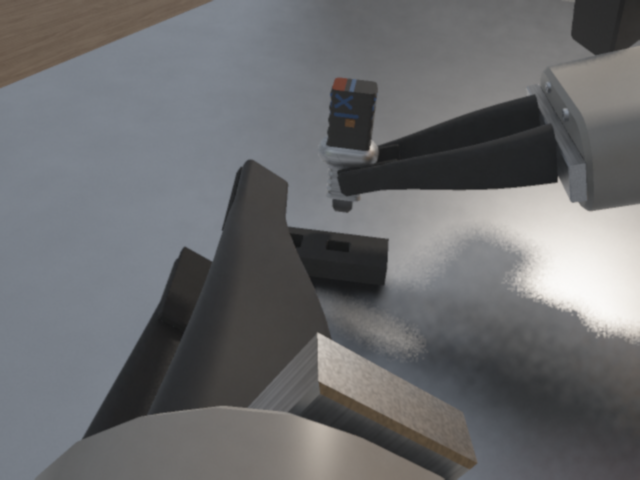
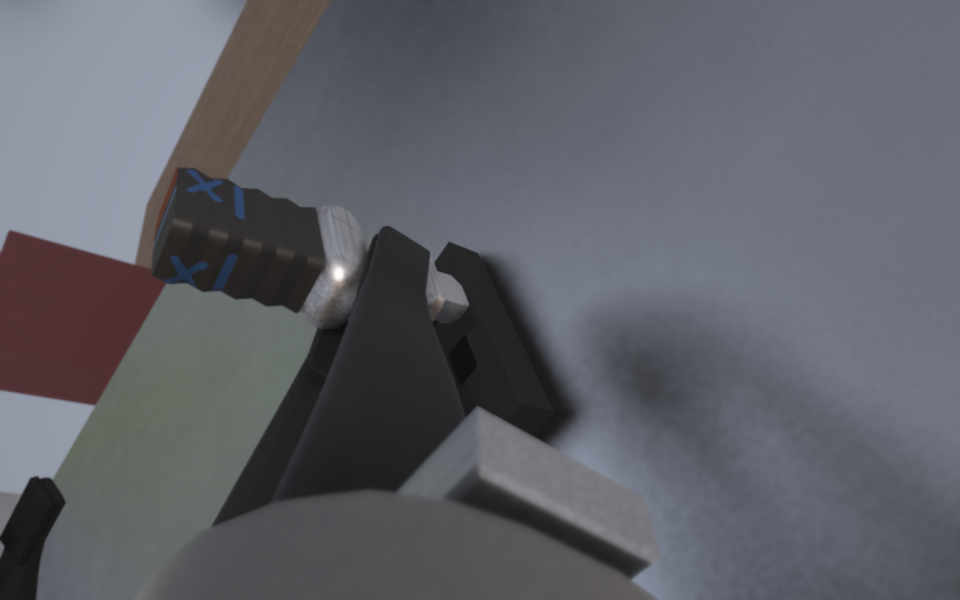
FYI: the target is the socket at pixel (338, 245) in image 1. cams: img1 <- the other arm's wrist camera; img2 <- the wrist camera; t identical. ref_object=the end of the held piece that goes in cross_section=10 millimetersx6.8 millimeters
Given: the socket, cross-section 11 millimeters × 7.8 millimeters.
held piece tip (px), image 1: [342, 209]
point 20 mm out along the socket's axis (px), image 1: [341, 210]
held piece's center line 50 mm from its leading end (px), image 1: [351, 114]
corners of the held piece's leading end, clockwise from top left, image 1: [335, 205], [349, 207], [348, 213], [334, 211]
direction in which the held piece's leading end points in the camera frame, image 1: [-0.06, 0.79, 0.61]
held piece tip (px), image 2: [460, 302]
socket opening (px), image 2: [461, 360]
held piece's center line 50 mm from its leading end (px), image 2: [239, 240]
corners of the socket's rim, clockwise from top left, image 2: [464, 333], [476, 365], [459, 387], [447, 355]
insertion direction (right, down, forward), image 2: [0.78, 0.27, 0.56]
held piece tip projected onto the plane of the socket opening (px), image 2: [496, 314]
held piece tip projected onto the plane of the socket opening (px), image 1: [340, 227]
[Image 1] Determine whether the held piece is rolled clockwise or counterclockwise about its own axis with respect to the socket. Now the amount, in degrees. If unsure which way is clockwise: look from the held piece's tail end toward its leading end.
clockwise, 1.0°
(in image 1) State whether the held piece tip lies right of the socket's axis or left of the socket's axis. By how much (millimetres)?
right, 0.1 mm
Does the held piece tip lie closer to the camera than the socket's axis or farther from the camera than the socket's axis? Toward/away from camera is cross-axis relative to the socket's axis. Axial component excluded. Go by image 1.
farther
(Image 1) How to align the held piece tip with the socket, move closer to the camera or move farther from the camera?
closer
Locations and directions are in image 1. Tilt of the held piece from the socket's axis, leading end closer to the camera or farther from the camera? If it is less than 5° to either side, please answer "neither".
neither
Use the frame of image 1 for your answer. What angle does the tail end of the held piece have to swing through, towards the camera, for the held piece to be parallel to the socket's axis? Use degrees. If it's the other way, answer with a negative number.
-2.8
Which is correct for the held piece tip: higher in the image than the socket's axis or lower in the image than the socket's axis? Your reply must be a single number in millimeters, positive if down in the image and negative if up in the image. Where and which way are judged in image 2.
-13.0
